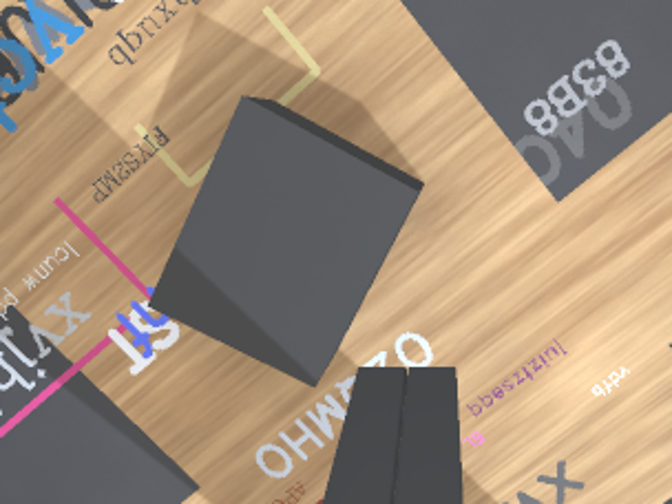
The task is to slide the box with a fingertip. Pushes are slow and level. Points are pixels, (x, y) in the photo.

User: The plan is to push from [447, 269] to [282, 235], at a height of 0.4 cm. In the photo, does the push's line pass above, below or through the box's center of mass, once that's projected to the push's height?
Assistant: Through it

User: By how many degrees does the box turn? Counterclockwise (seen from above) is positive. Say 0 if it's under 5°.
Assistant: 0
